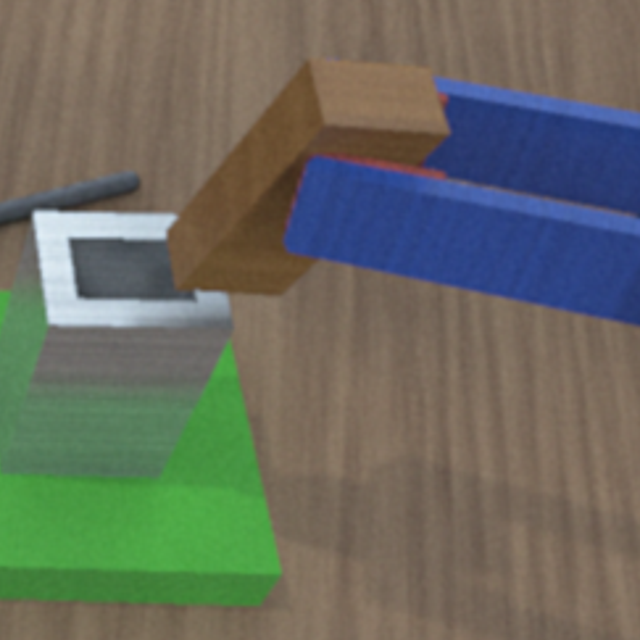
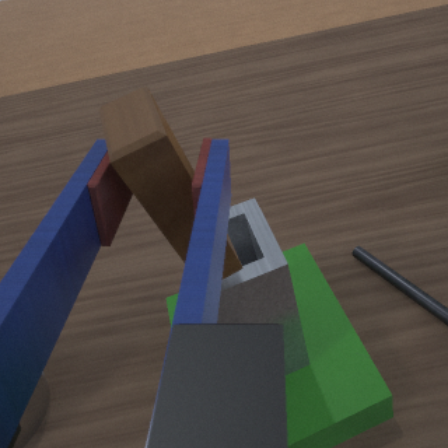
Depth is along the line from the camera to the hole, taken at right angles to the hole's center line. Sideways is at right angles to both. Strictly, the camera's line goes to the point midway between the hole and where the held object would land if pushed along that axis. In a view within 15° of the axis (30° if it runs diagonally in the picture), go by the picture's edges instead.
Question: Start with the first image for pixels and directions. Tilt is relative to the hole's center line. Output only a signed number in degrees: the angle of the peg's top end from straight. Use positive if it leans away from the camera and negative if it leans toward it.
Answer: -3

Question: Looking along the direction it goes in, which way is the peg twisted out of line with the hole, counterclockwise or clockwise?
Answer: It's twisted 2° counterclockwise out of line.

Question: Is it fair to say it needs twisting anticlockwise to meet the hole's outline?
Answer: No

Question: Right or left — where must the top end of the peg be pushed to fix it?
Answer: It must be pushed to the left.

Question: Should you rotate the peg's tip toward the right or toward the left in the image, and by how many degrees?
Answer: Toward the right, 11°

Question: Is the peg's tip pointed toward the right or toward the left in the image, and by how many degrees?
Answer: Toward the left, 11°

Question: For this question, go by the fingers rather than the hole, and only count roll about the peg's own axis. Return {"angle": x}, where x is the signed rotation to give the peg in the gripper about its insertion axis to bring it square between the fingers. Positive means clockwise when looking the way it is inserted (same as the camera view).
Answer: {"angle": 24}

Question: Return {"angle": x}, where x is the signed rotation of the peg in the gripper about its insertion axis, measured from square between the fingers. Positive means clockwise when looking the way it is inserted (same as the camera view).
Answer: {"angle": -24}

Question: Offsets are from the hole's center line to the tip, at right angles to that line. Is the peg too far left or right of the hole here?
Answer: right
